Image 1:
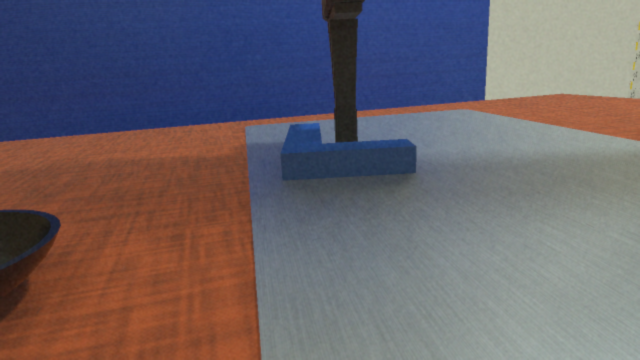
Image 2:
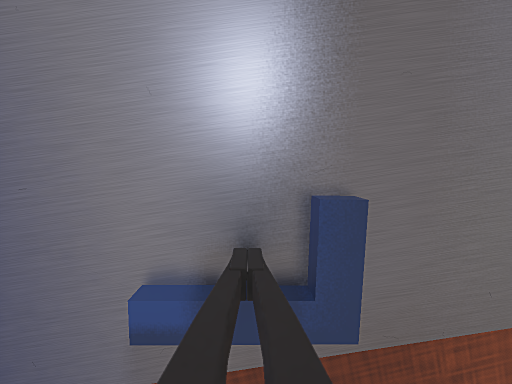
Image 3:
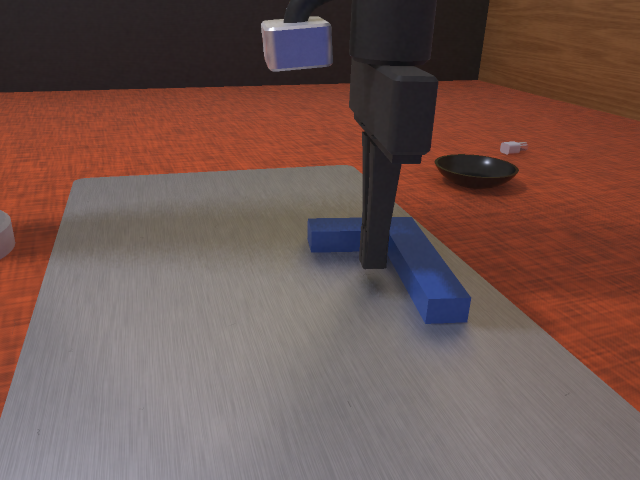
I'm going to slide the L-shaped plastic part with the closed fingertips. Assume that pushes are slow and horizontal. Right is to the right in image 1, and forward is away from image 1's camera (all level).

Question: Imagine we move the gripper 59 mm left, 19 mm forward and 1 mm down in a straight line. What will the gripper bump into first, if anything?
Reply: The L-shaped plastic part
